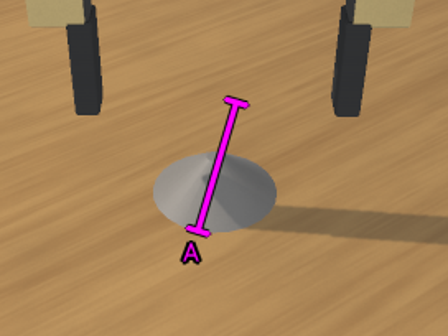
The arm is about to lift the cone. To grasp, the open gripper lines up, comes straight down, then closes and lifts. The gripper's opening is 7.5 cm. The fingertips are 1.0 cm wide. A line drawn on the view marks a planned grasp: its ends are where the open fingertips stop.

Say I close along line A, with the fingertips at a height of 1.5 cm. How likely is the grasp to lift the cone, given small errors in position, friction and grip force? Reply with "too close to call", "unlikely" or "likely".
unlikely
